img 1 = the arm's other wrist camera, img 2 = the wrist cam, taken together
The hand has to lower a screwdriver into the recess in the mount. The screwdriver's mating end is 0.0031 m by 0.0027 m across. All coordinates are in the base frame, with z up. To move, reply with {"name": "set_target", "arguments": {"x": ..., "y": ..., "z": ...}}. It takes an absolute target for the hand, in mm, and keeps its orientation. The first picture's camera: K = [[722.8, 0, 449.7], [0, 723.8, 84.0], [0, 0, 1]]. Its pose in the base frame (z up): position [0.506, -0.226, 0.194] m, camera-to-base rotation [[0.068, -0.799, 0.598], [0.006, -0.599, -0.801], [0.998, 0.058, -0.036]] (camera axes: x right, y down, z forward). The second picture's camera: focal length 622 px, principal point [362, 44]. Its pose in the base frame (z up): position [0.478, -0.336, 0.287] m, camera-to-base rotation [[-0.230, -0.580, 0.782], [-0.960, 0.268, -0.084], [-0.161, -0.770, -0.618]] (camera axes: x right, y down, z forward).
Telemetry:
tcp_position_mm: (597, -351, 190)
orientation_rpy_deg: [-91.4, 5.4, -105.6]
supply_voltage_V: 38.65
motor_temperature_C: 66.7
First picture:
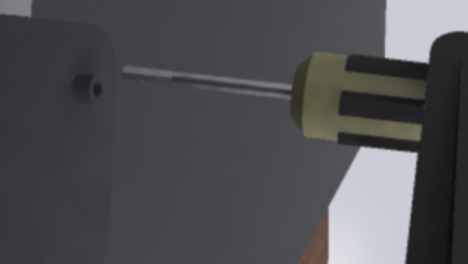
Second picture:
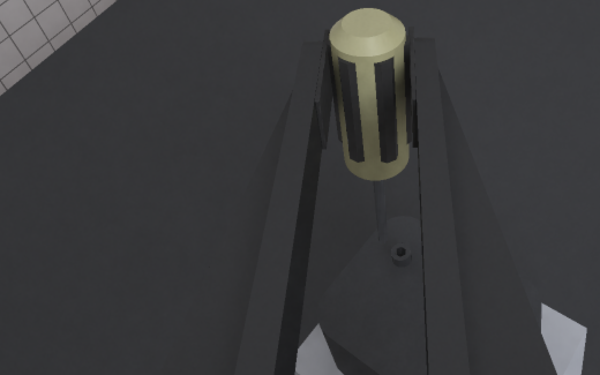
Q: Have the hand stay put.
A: {"name": "set_target", "arguments": {"x": 597, "y": -351, "z": 190}}
